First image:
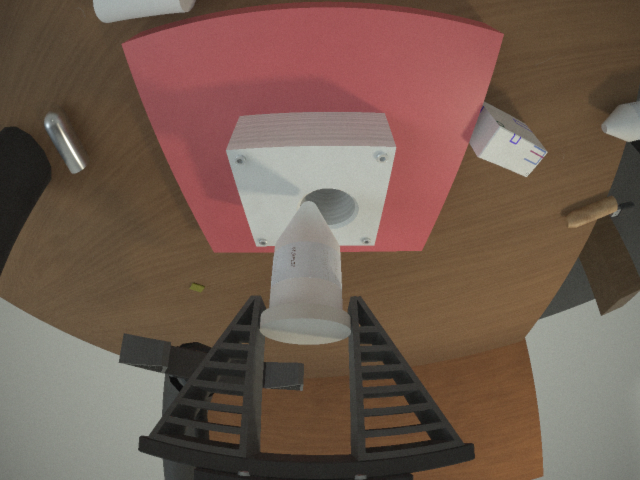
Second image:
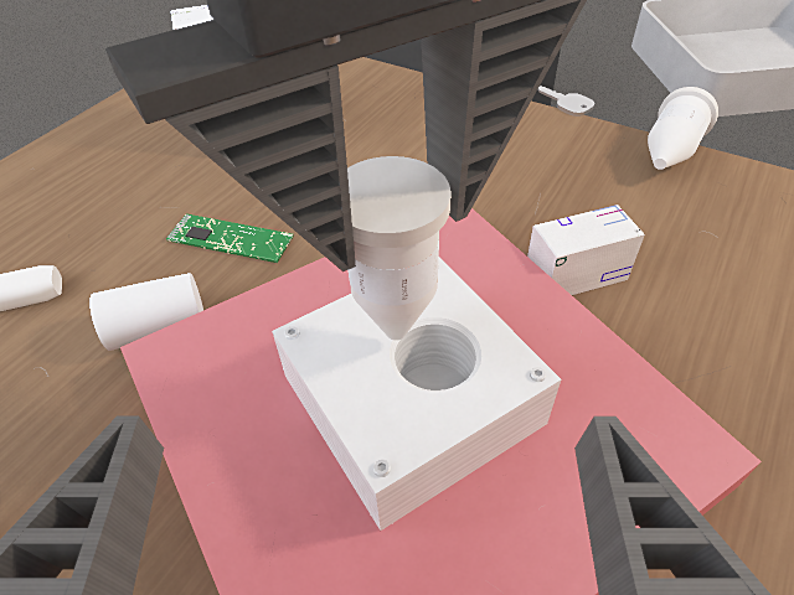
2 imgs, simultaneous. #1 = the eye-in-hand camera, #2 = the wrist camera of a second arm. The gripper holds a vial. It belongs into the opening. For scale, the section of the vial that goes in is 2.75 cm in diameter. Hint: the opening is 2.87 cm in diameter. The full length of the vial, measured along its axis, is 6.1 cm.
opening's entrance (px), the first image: [327, 210]
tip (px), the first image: [308, 206]
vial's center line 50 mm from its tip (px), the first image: [305, 305]
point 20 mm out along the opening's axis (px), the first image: [328, 242]
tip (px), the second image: [396, 332]
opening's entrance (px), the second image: [435, 352]
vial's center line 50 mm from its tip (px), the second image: [391, 222]
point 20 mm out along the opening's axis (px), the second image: [436, 316]
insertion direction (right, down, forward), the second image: [0.03, 0.67, 0.74]
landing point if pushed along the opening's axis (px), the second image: [396, 343]
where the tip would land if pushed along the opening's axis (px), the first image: [309, 196]

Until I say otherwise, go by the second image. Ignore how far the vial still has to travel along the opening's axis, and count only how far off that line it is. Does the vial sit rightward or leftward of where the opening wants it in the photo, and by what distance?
Leftward, 13.5 mm

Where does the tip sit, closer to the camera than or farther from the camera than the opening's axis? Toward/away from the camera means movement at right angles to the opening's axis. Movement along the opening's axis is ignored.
farther

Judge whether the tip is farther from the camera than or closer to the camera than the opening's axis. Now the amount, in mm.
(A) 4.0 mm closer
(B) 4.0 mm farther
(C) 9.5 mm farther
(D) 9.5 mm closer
B
